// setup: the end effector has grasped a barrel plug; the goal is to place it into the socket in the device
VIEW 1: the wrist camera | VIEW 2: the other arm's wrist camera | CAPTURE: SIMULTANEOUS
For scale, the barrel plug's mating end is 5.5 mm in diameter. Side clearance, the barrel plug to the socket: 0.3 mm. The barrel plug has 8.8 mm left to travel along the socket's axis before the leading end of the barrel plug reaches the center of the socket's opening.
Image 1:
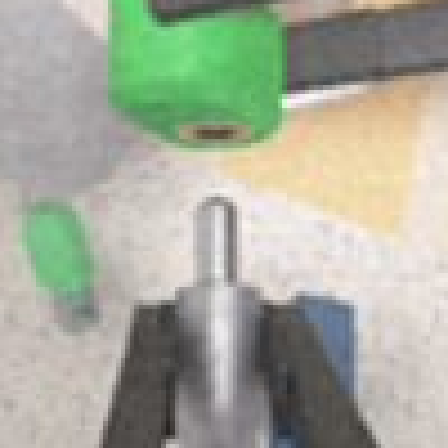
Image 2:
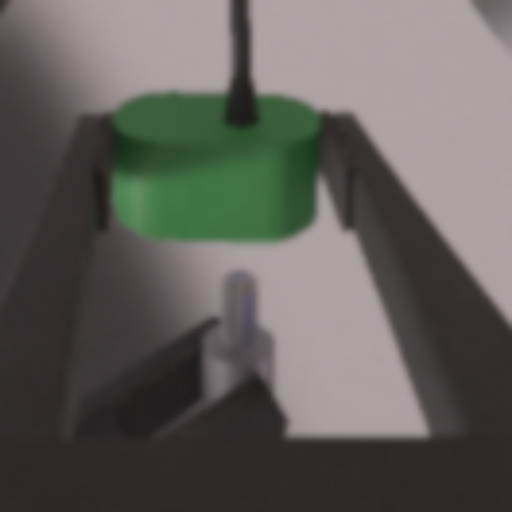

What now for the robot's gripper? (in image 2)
It's lined up and straight, so push it straight in.
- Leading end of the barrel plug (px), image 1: [216, 200]
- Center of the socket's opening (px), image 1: [215, 132]
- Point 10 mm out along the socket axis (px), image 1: [216, 210]
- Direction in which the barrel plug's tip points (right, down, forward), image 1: [0.00, -0.96, 0.28]
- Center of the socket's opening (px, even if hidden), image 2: [240, 223]
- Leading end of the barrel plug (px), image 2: [239, 277]
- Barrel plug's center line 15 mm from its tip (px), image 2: [239, 365]
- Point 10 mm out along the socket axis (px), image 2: [239, 284]
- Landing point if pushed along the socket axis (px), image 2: [240, 223]
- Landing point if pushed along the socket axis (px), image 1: [215, 132]
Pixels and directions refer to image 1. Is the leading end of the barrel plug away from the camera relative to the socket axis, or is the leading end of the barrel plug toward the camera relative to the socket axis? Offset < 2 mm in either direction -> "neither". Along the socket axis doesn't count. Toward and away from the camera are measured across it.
neither
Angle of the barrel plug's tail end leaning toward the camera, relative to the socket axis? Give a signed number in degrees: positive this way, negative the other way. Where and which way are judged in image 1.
0.0
